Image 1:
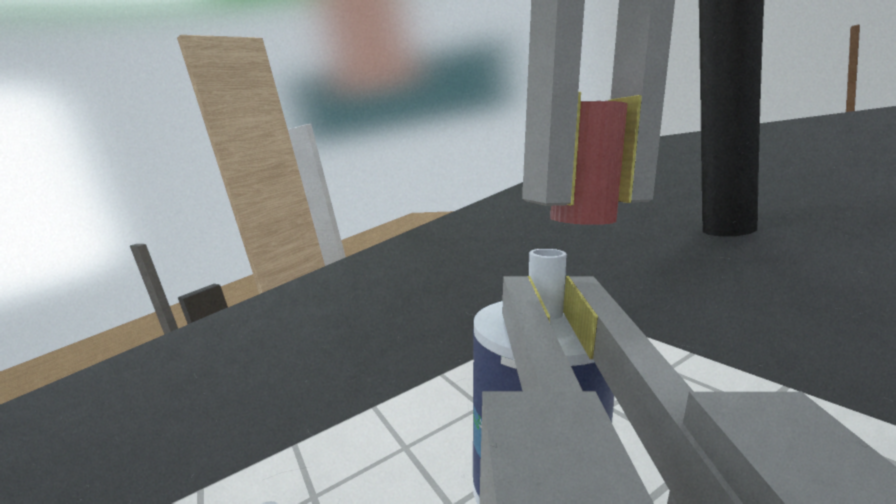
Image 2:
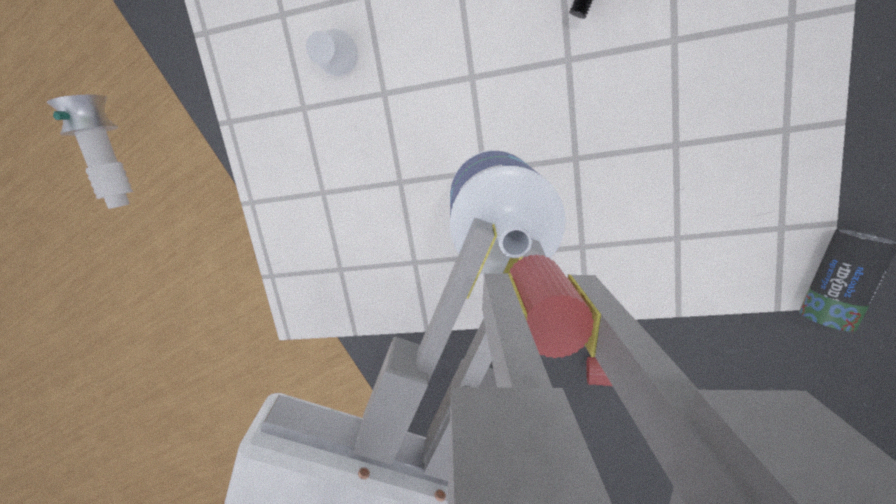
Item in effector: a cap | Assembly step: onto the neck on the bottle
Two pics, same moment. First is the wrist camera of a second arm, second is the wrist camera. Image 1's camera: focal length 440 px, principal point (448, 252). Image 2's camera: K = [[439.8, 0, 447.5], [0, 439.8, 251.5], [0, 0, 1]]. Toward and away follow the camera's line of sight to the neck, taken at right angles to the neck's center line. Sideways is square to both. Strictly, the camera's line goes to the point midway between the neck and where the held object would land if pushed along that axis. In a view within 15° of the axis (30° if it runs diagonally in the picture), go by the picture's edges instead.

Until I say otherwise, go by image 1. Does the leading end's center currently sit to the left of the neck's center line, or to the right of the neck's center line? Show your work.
Leading end at (582, 219), neck at (547, 252)
Gap along the axis ≈ 11.0 mm
Pushed straight on, it lands at (580, 258)
Its miss has a component of 32.5 px to the right
Scale that way ≈ 3.61 px/mm
Offset = 32.5 / 3.61 = 9.0 mm
So: right
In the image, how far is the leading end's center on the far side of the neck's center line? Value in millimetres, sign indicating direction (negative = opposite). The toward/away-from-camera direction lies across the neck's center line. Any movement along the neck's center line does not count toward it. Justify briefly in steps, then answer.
Image 1: leading end at (582, 219), neck at (547, 252)
Image 2: leading end at (534, 280), neck at (515, 242)
Let g be the gap along the axis, d the offset away from image 1's camera, and s the offset to the right in image 1
s ≈ 9.0 mm
In image 1 it looks 9.6 mm out along the axis: 0.97 g + 0.24 d - 0.01 s = 9.6
In image 2 it looks 0.3 mm across the axis (right is positive): 0.88 d + 0.47 s = 0.3
Solving: g = 11.1 mm, d = -4.5 mm
So: -4.5
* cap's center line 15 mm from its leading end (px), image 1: (586, 163)
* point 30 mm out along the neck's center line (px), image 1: (552, 147)
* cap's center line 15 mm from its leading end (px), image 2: (545, 301)
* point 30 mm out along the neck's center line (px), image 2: (531, 277)
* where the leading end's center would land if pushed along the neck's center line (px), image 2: (528, 268)
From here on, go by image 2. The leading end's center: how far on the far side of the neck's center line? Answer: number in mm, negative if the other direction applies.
+10.0
